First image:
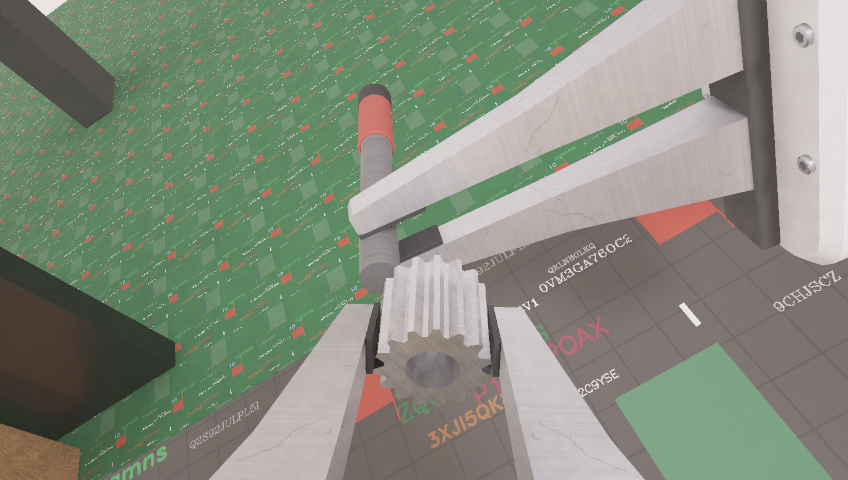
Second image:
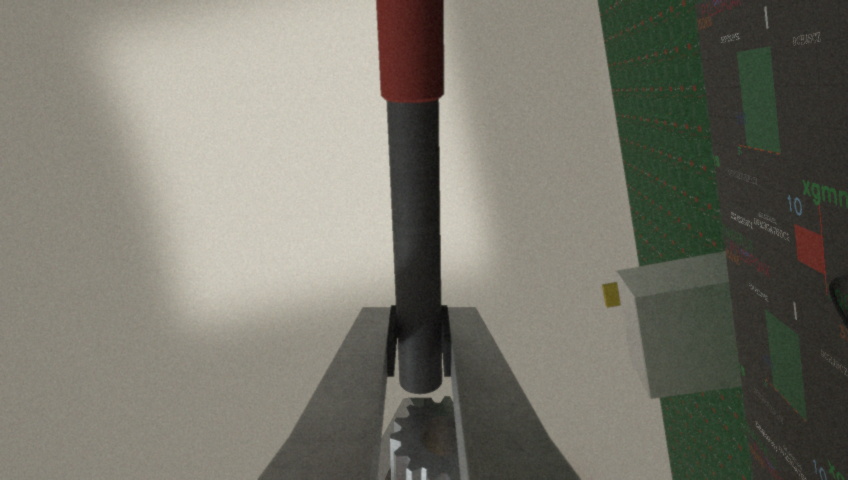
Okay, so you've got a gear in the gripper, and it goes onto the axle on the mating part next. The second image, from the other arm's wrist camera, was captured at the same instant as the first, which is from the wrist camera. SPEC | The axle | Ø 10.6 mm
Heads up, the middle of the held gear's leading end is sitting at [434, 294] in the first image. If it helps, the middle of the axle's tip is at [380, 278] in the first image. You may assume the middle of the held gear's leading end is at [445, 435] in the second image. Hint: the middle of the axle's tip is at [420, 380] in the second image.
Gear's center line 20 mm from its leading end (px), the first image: [433, 357]
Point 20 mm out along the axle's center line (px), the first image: [382, 336]
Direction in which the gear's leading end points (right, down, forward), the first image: [0.03, -0.61, 0.79]
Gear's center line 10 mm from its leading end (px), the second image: [444, 465]
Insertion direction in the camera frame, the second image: [-0.02, -0.92, -0.39]
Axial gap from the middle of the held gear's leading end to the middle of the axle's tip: 6.6 mm
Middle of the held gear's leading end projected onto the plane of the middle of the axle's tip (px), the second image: [445, 412]
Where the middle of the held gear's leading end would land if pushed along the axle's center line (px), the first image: [431, 277]

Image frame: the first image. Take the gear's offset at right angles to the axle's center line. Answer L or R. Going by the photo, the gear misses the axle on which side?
R

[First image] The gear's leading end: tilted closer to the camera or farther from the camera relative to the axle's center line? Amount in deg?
0°

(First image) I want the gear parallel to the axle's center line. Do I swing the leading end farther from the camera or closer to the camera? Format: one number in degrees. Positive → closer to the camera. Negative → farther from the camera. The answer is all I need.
0

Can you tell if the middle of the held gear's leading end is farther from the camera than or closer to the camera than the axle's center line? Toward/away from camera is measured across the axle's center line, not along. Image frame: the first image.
Farther

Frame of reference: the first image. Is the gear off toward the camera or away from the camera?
away from the camera

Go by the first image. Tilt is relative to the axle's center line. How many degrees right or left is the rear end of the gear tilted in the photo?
6° left.

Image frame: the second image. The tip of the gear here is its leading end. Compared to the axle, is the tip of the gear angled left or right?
Right.
